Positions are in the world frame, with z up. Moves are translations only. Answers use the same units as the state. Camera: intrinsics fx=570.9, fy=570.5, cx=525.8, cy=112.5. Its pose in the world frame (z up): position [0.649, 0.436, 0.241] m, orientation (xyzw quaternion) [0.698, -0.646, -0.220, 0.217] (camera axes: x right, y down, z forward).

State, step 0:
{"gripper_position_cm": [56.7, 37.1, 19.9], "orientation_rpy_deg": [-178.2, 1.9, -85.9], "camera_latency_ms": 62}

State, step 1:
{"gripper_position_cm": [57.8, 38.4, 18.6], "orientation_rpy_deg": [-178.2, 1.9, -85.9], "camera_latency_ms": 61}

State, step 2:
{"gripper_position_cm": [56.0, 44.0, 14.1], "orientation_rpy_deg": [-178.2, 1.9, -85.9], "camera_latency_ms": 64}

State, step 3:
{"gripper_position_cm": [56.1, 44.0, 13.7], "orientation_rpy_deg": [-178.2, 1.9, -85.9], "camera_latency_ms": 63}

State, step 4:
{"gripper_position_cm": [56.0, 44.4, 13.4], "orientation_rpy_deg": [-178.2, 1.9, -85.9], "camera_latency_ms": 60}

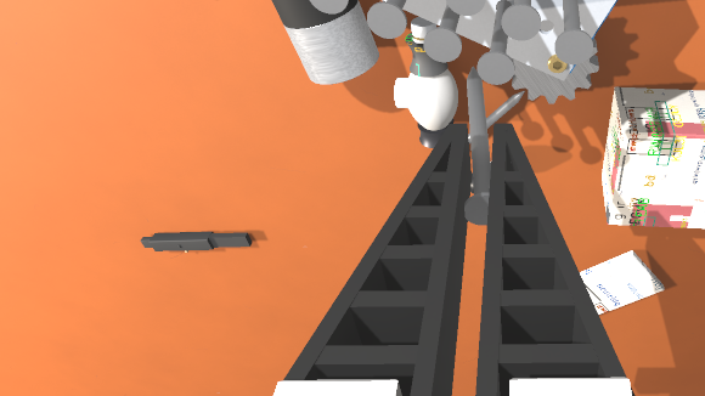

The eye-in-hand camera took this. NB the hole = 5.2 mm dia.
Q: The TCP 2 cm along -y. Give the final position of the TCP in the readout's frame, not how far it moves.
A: [56.0, 42.4, 13.4]
